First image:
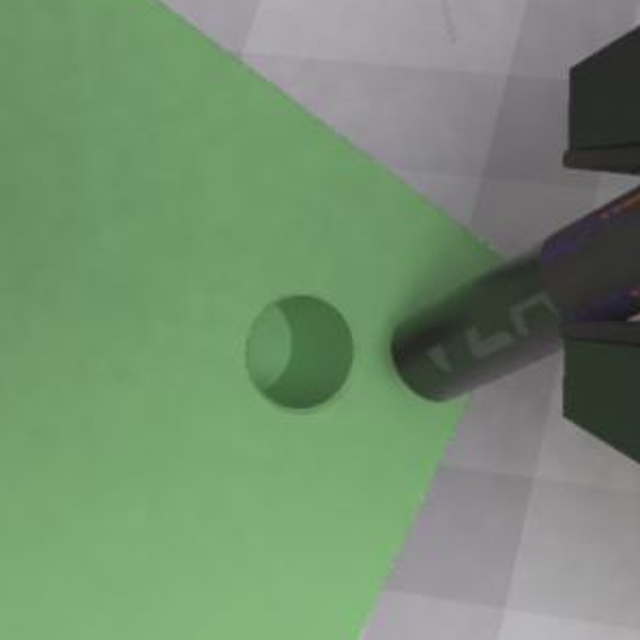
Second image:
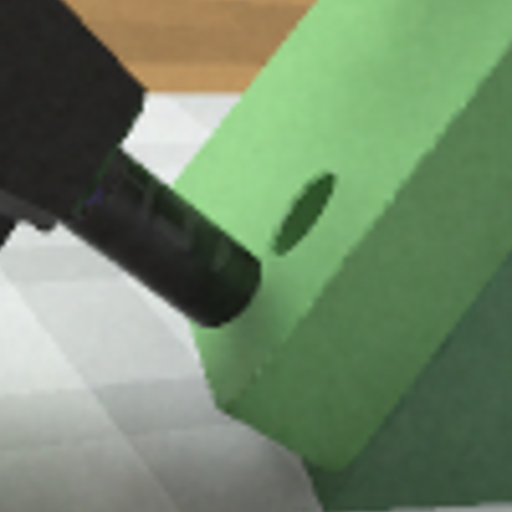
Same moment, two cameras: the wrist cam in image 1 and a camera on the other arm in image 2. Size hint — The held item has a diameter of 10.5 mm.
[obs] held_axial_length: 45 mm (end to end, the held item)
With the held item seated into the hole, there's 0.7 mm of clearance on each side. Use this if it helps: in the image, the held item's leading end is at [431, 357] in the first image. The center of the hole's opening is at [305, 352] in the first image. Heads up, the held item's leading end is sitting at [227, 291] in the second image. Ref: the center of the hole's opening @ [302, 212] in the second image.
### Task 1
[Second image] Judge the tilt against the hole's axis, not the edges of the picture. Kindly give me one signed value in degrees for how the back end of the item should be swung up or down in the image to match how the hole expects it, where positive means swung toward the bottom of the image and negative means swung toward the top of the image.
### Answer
+5°

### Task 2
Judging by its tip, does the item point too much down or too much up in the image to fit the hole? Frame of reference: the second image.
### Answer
down

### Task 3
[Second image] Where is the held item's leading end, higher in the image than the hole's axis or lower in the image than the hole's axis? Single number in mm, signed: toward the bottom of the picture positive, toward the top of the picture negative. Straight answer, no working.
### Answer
+12.6

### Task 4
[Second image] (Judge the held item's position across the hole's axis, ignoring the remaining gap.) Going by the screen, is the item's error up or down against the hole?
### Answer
The error is down on the screen.

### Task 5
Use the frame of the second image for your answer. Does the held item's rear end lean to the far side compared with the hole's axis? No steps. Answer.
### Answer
No

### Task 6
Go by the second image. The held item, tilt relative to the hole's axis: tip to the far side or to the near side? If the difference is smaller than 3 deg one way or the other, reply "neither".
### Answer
Far side

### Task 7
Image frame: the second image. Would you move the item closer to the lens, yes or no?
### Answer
No

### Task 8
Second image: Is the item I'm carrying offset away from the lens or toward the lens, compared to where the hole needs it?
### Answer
It's offset toward the lens.

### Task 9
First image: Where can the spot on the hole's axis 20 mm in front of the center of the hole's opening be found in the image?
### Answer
[416, 367]

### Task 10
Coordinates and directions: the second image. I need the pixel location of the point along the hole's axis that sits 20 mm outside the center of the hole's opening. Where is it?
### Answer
[170, 127]

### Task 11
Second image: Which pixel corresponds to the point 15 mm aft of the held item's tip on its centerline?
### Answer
[147, 229]

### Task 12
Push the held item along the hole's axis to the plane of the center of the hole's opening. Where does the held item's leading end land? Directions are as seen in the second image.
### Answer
[249, 304]

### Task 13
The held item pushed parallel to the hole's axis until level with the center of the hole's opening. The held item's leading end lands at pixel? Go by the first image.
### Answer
[413, 355]

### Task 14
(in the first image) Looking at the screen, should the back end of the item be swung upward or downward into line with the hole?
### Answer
downward

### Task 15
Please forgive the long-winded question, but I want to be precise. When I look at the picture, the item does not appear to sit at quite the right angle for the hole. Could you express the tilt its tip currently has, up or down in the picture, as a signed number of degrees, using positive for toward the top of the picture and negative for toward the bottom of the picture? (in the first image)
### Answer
-21°
